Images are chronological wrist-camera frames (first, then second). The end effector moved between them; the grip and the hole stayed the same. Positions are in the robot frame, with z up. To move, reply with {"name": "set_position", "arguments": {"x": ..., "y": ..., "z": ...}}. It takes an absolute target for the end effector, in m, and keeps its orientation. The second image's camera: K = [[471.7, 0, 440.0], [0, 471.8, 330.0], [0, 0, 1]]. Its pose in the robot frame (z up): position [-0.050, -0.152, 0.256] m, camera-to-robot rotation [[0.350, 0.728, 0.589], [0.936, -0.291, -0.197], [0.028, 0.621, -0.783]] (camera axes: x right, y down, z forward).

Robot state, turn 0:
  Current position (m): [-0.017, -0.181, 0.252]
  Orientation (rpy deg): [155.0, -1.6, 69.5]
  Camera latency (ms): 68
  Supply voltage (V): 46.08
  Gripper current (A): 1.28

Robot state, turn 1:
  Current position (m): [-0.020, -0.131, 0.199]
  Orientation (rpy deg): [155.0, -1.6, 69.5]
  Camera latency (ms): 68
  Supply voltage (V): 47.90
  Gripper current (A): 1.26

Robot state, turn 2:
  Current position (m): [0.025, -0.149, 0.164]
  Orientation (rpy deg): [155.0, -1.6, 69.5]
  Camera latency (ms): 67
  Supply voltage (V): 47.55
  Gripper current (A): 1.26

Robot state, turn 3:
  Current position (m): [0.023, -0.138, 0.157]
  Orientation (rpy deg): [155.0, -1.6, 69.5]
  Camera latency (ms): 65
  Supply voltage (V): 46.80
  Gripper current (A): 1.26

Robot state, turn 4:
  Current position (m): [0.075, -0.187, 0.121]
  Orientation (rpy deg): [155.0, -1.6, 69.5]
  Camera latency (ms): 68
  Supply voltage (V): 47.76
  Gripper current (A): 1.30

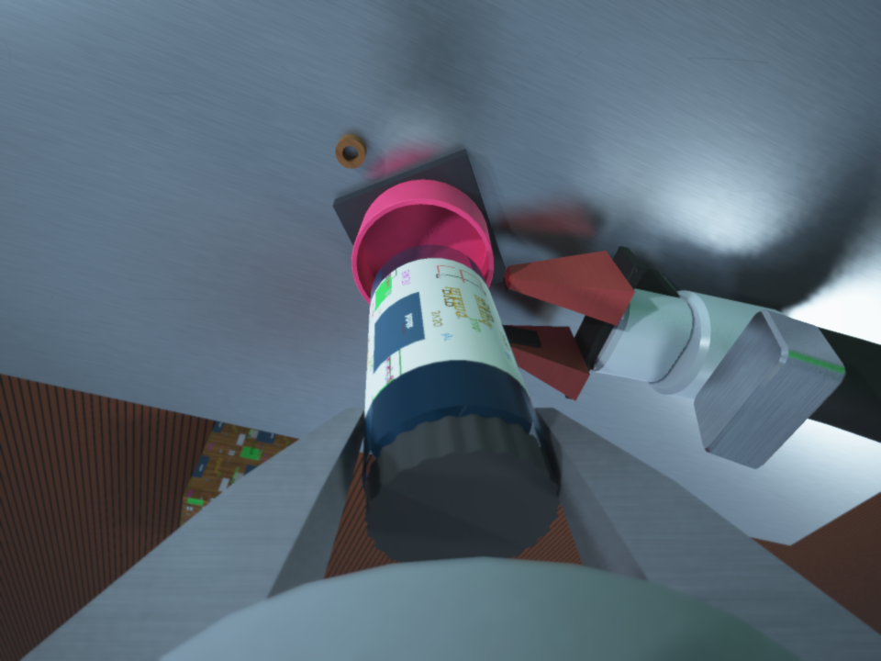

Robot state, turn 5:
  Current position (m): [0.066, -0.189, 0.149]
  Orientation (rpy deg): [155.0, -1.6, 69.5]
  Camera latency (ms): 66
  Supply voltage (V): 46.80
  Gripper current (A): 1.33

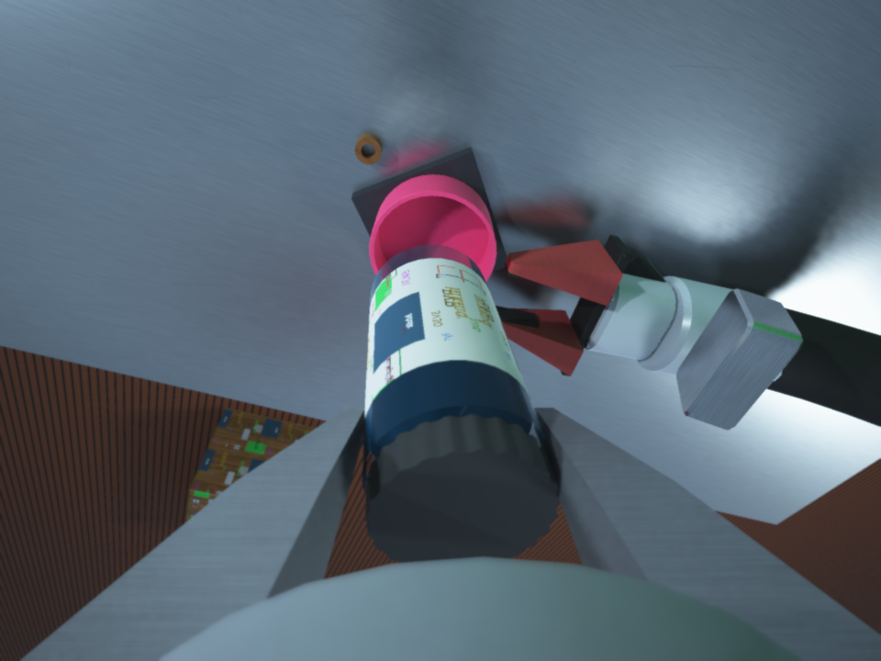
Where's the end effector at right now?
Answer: [0.066, -0.189, 0.149]
